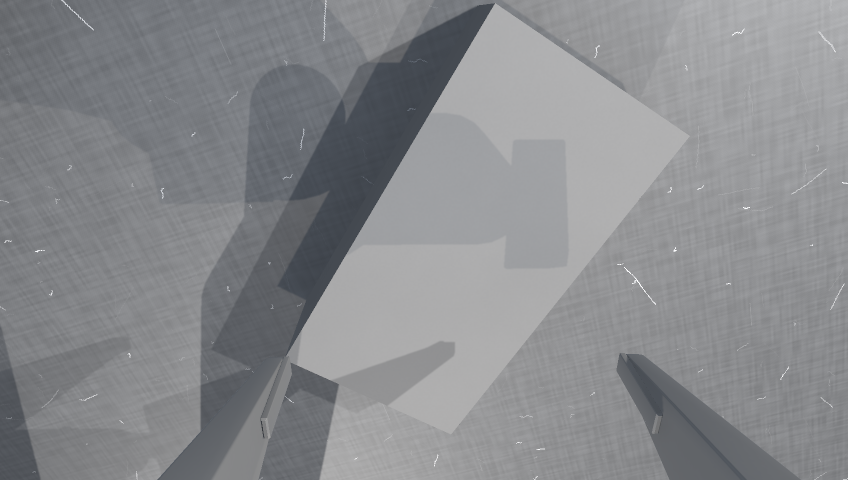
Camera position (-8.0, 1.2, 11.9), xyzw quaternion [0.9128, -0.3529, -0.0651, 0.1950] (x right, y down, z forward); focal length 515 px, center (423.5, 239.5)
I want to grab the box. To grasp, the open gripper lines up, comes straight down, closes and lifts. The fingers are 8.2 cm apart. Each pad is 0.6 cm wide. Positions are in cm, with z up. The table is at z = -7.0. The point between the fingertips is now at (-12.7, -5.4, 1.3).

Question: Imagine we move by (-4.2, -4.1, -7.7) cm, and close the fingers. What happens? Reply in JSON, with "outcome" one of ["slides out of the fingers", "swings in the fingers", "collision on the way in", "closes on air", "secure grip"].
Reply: {"outcome": "slides out of the fingers"}

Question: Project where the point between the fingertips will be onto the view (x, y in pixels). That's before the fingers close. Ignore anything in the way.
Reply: (430, 363)

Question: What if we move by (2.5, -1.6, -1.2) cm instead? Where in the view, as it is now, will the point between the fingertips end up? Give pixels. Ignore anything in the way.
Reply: (559, 319)

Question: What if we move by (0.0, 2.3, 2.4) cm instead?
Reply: (385, 366)
